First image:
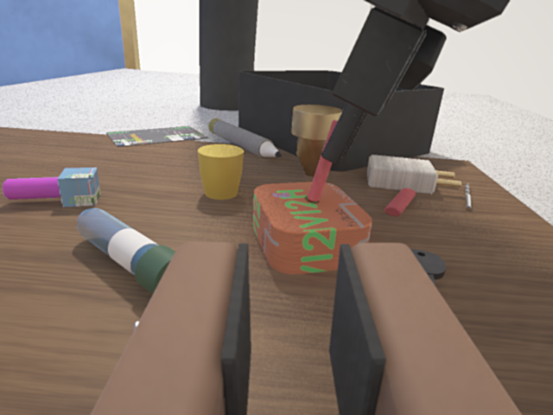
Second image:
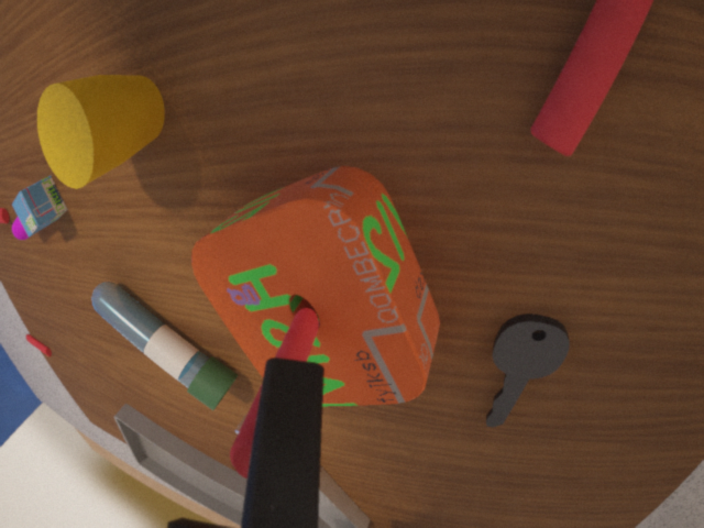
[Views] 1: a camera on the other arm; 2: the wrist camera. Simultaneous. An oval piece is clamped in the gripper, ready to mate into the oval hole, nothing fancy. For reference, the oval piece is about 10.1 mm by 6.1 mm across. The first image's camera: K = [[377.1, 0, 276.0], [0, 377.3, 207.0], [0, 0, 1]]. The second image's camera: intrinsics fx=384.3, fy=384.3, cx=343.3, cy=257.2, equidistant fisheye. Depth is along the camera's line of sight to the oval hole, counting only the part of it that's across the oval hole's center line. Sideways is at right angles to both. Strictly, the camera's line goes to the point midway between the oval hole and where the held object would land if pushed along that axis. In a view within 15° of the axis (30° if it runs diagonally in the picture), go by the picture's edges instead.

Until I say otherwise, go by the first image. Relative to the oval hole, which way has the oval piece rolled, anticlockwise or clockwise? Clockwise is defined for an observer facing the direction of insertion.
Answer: Clockwise
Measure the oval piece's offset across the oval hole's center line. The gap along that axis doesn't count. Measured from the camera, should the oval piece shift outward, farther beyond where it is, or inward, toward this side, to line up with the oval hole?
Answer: Outward
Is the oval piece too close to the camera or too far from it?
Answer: Too close
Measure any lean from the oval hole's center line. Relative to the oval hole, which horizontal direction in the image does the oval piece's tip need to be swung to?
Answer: Right
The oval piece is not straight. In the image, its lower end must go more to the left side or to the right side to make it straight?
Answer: right
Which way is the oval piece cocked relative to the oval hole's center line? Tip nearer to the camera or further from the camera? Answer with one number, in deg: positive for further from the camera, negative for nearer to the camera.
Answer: -10.0
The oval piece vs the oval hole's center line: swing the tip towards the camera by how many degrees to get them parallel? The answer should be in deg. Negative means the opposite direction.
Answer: -10.0
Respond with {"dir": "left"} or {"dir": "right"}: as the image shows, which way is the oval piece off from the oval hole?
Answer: {"dir": "right"}
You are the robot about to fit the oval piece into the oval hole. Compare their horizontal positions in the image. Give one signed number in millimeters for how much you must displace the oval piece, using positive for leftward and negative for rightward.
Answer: +0.7 mm
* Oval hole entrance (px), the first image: (311, 199)
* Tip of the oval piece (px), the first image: (313, 199)
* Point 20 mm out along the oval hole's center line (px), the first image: (315, 162)
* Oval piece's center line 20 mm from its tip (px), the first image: (325, 161)
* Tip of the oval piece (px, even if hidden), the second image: (305, 325)
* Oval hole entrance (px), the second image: (303, 313)
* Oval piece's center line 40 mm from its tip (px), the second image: (248, 461)
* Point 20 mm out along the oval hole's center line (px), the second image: (262, 375)
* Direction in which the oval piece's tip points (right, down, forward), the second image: [0.13, -0.36, 0.92]
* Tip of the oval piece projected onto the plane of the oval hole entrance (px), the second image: (307, 322)
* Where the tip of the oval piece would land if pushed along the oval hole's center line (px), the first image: (312, 201)
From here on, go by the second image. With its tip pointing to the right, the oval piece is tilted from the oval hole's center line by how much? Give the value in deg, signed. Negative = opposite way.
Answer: -5.2
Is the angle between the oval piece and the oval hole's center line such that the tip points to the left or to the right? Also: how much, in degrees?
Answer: Left, 5.2°
